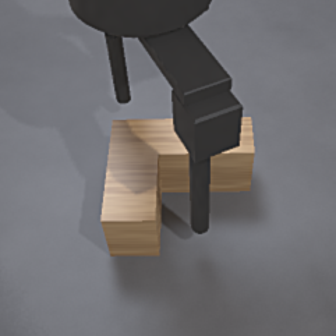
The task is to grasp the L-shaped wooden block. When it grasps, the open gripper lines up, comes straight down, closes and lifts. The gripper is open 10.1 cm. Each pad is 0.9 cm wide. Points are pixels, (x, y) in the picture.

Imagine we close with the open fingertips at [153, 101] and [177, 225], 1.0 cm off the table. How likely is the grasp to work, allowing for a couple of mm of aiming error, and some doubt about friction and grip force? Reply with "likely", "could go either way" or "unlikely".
likely
